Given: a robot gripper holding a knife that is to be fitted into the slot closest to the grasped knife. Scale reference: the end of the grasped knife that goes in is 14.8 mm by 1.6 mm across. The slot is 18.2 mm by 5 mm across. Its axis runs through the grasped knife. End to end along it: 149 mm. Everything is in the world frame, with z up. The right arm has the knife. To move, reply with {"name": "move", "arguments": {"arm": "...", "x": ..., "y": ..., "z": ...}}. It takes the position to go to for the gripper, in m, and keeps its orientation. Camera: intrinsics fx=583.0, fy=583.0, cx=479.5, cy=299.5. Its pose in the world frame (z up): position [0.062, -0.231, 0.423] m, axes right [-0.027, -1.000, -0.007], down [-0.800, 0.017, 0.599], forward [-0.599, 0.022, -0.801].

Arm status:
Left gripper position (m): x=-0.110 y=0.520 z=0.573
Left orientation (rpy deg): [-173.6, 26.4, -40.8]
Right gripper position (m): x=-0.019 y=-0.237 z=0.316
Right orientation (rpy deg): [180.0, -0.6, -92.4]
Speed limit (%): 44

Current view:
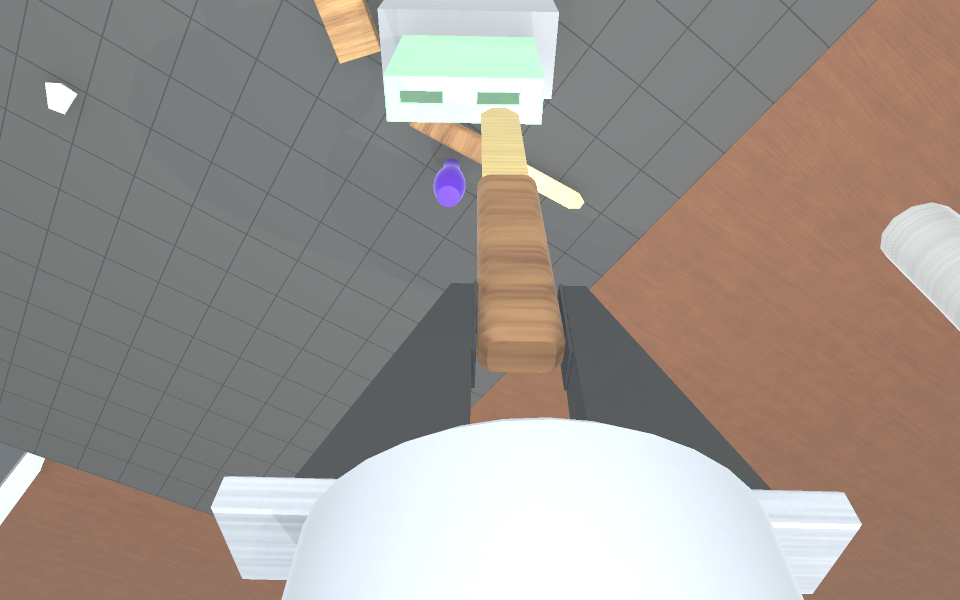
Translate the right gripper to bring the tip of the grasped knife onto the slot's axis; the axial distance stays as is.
{"name": "move", "arguments": {"arm": "right", "x": -0.020, "y": -0.237, "z": 0.316}}
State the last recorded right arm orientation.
[180.0, -0.6, -92.4]
